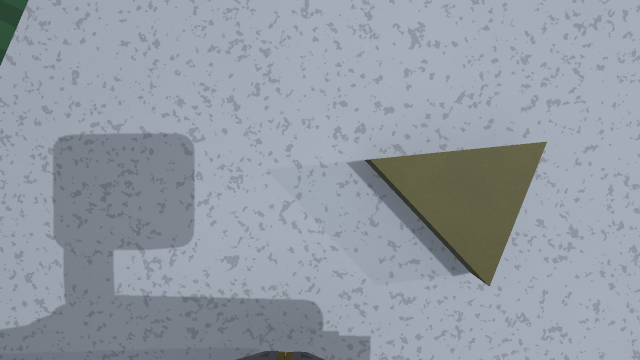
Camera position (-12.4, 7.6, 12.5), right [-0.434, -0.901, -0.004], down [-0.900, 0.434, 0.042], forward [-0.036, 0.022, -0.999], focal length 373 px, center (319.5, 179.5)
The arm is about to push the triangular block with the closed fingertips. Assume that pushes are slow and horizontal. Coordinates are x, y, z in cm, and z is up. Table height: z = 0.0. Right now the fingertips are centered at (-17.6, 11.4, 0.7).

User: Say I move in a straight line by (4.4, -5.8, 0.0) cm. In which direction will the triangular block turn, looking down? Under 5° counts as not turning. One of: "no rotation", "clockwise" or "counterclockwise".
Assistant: clockwise

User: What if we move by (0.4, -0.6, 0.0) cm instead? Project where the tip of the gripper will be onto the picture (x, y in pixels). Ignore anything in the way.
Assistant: (296, 338)

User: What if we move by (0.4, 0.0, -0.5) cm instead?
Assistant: (281, 339)
